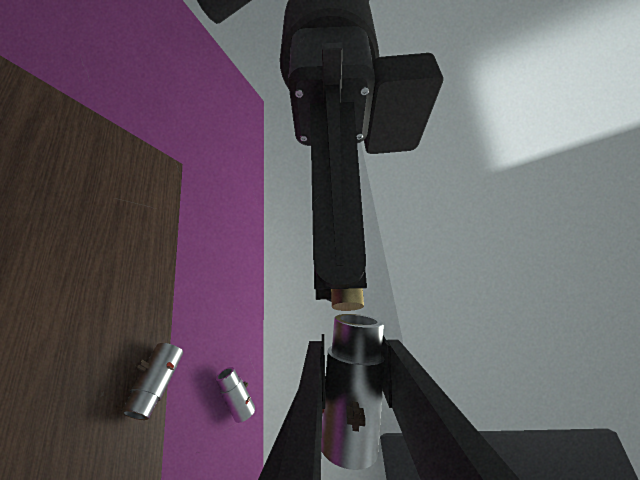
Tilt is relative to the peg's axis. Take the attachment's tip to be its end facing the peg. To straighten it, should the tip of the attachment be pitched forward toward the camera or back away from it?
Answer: The tip should be pitched back away from the camera.

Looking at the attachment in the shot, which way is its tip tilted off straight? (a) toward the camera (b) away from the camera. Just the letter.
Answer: a

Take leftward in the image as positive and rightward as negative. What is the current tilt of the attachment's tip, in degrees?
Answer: -8°

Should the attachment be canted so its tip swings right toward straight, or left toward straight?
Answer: Left

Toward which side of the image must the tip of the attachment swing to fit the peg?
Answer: Left

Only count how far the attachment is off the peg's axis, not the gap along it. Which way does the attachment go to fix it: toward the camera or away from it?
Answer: Away from the camera, 7 mm.

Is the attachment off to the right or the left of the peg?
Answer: It's off to the right.
